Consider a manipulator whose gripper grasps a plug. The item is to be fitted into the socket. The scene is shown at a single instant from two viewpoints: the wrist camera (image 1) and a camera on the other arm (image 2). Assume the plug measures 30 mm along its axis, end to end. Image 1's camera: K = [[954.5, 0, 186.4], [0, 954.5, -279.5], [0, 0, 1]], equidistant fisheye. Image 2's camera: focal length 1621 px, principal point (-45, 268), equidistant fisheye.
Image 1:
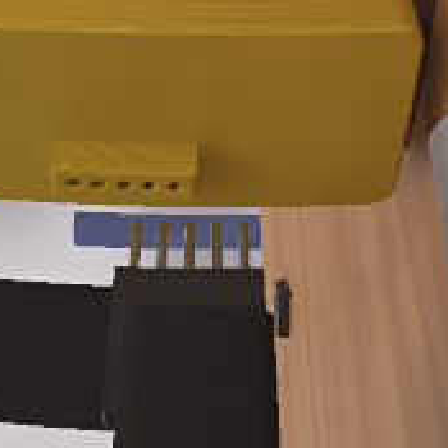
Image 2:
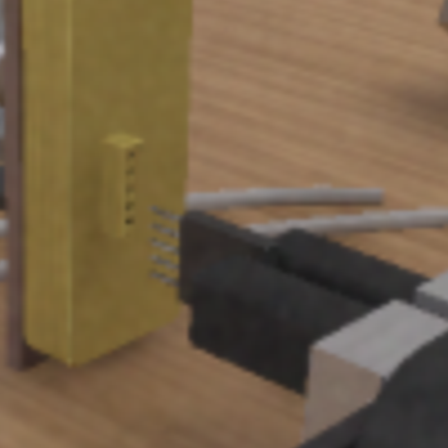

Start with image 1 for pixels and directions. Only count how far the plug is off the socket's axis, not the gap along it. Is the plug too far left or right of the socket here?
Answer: right
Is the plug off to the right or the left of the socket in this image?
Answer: The right
